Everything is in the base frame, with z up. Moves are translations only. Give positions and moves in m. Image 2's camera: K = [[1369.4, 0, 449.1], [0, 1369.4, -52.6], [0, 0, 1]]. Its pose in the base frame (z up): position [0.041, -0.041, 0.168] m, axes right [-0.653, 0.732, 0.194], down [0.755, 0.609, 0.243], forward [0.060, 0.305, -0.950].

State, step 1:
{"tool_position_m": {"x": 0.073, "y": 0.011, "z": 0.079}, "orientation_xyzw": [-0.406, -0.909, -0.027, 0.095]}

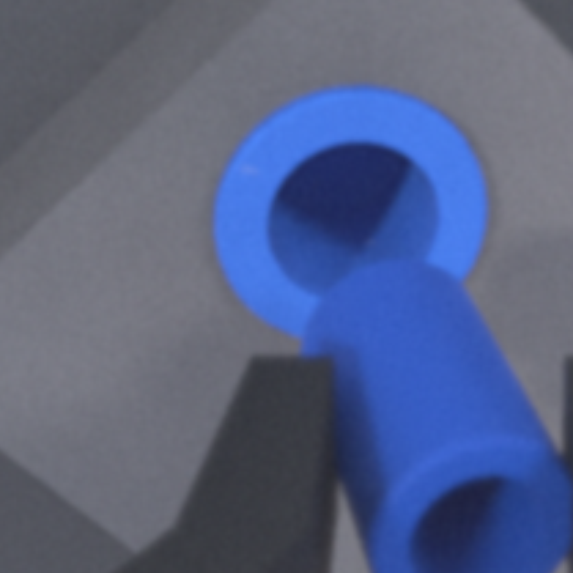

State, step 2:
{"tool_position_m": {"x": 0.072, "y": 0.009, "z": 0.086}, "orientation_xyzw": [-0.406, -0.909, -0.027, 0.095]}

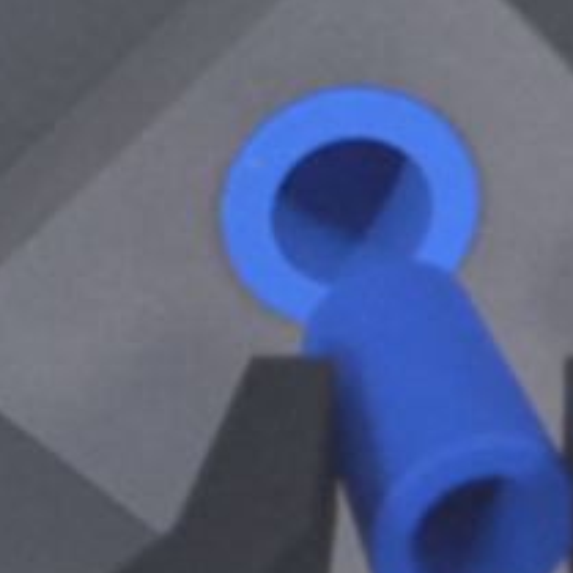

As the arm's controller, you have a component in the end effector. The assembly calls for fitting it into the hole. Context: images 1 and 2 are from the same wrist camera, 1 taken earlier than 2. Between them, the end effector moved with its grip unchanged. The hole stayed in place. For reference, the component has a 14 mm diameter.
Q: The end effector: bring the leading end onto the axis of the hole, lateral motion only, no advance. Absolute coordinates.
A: {"x": 0.072, "y": 0.009, "z": 0.086}
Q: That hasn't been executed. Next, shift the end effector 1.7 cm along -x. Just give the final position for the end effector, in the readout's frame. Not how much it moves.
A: {"x": 0.055, "y": 0.009, "z": 0.086}
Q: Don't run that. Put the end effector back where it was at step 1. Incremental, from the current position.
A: {"x": 0.001, "y": 0.002, "z": -0.007}
